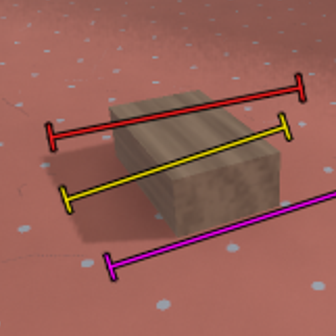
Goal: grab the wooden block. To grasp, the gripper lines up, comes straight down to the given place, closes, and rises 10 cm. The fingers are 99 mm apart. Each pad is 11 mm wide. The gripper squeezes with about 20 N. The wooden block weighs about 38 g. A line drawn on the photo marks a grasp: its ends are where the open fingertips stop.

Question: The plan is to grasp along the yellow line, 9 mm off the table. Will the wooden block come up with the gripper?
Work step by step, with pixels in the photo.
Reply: Open fingertips: (66, 199) and (285, 126)
Way in: clear.
The fingers overlap it by 14 mm from their tips.
Width at the pads: 41 mm
Once gripped, the pads press on it about 10° from head-on.
Weight: about 38 g
Center of mass: (189, 154), 1 mm horizontally from the middle of where it's gripped
The pads can hold that.
Answer: Yes.
